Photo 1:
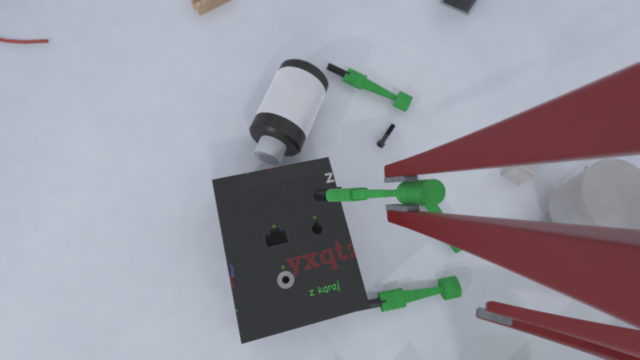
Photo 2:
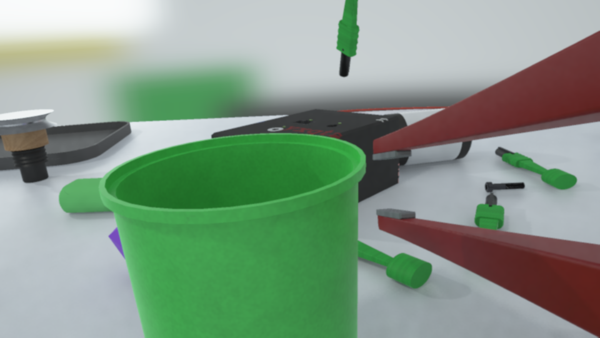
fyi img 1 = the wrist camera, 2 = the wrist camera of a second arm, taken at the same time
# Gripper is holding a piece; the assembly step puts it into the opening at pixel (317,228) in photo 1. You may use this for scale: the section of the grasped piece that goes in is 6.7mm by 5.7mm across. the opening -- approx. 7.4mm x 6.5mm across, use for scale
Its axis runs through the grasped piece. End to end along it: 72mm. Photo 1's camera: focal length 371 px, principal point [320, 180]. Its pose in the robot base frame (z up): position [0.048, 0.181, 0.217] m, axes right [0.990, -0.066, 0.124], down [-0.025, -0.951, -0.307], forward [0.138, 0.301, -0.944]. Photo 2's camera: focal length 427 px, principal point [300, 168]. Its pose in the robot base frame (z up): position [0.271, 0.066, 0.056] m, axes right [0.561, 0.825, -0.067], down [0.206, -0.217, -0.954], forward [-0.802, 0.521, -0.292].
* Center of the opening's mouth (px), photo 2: [332, 125]

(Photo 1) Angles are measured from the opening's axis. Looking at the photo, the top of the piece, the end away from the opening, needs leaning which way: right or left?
left

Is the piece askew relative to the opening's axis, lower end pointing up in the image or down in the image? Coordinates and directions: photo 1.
Up

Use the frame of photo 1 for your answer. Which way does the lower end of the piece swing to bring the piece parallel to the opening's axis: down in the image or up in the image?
Down
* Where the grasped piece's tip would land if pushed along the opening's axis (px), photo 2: [345, 122]
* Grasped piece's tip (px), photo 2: [343, 74]

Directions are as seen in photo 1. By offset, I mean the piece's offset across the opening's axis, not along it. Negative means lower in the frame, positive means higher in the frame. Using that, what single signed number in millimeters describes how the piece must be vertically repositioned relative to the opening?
-12 mm

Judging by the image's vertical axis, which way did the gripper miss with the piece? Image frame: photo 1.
Up
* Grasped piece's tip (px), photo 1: [317, 195]
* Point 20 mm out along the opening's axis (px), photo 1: [321, 222]
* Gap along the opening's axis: 28 mm
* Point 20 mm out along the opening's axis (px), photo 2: [330, 91]
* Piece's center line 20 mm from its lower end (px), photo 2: [346, 44]
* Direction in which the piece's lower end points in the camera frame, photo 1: [-0.59, 0.05, 0.81]
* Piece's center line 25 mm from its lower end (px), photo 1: [349, 194]
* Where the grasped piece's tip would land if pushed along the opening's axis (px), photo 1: [311, 208]

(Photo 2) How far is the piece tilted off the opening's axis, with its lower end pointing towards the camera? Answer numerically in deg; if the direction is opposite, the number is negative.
-31

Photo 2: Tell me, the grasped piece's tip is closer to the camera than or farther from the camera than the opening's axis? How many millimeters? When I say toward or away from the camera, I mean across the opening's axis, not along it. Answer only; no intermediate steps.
10 mm farther

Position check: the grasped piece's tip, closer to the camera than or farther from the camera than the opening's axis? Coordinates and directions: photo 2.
Farther
